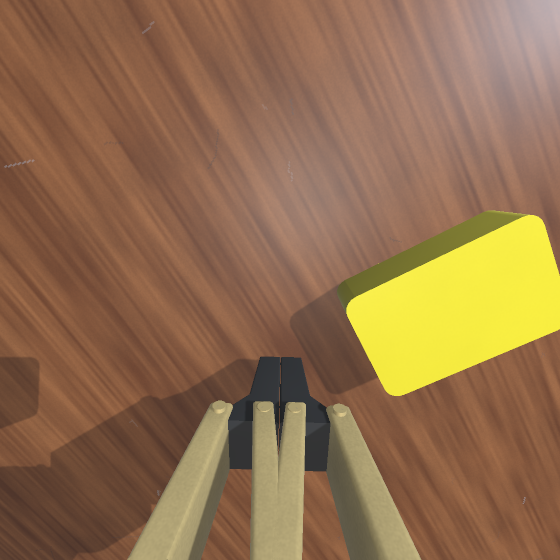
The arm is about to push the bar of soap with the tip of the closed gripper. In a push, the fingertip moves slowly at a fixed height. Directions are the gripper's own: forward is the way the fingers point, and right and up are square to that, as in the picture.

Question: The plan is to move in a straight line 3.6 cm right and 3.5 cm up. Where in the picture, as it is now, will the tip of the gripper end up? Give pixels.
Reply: [367, 306]

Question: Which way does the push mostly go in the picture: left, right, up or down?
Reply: right

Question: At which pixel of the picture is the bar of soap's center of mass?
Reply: [443, 303]

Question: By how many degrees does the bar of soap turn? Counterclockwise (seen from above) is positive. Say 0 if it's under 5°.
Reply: -17
